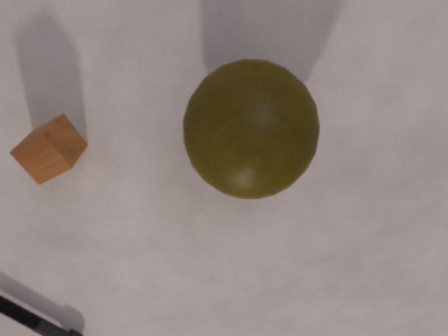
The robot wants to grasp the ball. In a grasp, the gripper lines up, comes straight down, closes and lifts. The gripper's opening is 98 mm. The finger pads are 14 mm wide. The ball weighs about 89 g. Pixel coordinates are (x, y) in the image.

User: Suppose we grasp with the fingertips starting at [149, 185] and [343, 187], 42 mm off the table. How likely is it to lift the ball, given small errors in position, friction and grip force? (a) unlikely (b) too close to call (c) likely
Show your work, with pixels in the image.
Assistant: Way in: clear.
The fingers overlap it by 17 mm from their tips.
They meet a corner or a slope.
That's too steep for friction to hold.
Answer: a
